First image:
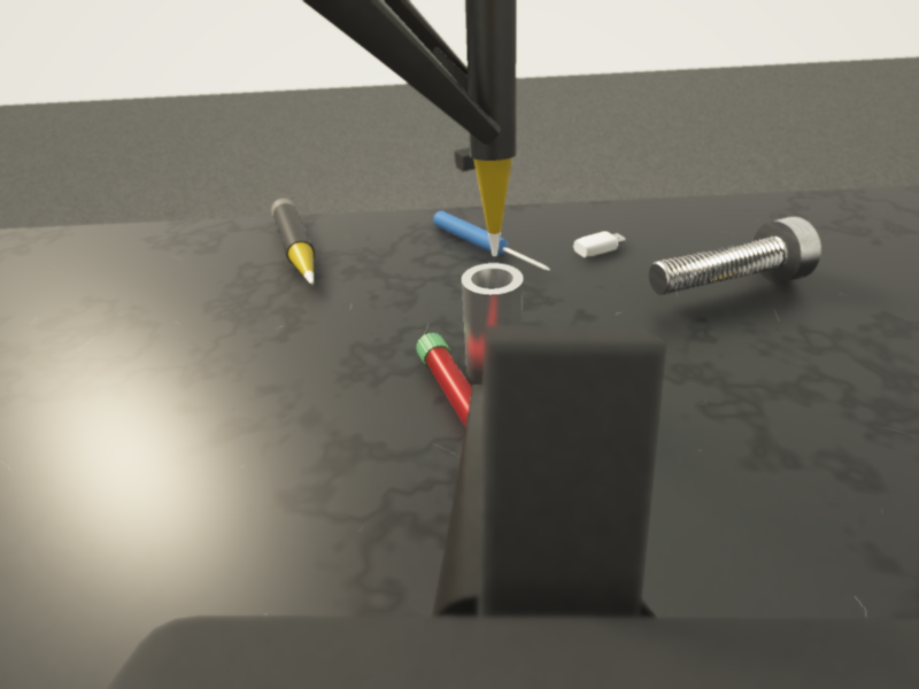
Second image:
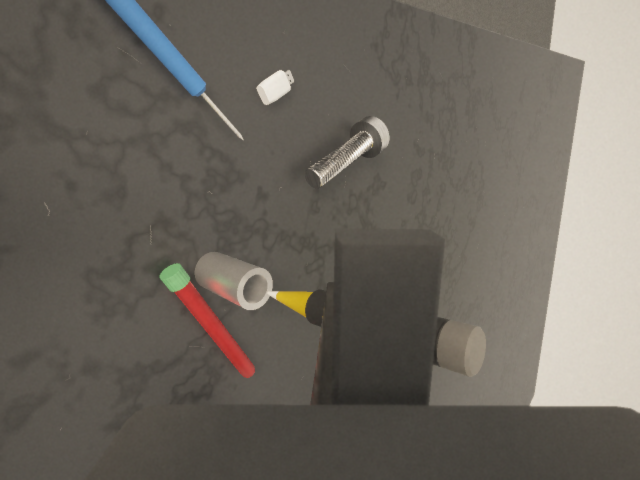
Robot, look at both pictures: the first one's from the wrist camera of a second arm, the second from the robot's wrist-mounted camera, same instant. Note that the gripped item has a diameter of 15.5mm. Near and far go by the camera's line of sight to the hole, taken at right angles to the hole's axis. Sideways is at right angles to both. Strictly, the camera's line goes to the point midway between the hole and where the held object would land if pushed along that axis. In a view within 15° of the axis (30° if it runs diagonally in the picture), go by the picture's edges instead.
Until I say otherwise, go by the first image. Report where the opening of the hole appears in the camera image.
[492, 278]

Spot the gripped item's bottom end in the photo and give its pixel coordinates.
[494, 255]

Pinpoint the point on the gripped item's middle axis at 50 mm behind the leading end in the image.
[492, 109]

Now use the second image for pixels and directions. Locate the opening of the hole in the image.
[255, 289]

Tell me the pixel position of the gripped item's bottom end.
[268, 292]

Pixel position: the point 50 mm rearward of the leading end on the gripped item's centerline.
[342, 313]

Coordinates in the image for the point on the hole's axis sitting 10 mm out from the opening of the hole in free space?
[267, 294]

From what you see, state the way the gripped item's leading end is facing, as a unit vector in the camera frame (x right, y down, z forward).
[-0.72, -0.07, 0.70]

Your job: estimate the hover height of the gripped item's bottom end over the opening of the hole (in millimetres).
9 mm

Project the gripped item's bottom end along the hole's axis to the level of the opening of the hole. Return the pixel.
[257, 288]

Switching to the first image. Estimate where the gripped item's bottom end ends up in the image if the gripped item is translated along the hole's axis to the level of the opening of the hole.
[495, 277]

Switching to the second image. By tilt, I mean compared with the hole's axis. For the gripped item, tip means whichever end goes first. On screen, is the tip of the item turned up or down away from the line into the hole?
down

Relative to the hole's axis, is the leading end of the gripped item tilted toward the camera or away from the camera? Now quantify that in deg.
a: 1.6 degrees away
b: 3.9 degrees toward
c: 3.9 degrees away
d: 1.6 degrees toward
c

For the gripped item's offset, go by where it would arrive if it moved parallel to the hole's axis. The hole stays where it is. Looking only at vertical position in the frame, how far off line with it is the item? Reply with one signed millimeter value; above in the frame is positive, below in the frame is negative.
+1 mm

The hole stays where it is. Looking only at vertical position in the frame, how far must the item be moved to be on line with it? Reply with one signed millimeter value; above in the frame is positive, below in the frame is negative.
-1 mm
